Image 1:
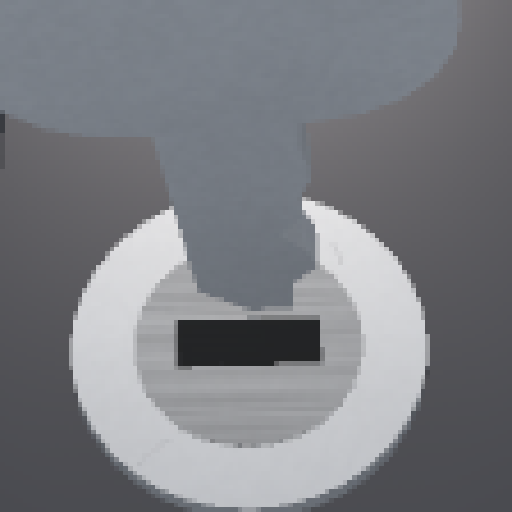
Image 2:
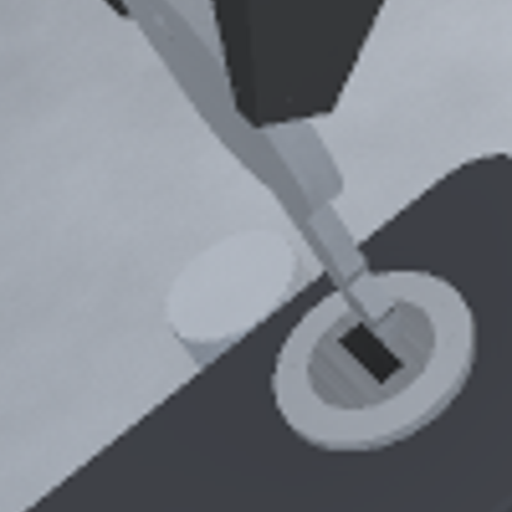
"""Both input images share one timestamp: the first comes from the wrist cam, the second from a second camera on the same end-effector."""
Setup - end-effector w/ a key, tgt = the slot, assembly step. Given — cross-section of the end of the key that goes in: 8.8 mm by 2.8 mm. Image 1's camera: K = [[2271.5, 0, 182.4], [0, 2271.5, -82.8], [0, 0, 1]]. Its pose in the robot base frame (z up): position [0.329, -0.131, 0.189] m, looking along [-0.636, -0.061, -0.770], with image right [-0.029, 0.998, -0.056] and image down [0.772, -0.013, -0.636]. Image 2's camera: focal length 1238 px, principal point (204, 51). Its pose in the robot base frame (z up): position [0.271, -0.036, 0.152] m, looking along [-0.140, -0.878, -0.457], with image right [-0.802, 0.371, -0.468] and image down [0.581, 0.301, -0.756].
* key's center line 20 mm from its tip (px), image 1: (229, 117)
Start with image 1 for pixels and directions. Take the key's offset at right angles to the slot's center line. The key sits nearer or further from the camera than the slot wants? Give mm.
Further, 3 mm.
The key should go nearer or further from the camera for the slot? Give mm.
Nearer, 3 mm.
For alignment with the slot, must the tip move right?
no
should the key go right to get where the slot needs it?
no
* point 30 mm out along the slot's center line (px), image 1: (229, 70)
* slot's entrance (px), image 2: (370, 352)
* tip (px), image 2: (390, 332)
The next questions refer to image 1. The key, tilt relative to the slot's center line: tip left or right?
right
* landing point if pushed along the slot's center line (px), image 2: (397, 344)
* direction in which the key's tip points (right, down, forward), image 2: [0.51, 0.77, 0.37]
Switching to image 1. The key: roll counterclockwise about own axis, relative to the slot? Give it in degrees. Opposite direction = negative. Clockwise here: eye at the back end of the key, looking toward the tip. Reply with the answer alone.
0
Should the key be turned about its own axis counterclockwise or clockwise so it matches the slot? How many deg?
0°
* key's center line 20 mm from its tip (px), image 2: (298, 194)
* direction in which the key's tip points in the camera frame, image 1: [0.15, 0.62, 0.77]
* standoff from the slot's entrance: 2 mm
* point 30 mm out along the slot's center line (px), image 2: (243, 151)
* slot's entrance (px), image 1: (248, 342)
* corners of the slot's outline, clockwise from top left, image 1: (175, 321), (319, 317), (321, 363), (175, 367)
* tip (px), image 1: (271, 289)
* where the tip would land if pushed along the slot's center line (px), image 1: (272, 304)
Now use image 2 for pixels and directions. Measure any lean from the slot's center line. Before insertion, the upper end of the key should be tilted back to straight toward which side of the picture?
Right
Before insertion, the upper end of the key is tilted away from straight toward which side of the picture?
Left
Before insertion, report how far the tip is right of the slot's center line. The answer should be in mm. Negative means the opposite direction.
3
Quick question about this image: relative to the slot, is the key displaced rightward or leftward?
It's displaced rightward.
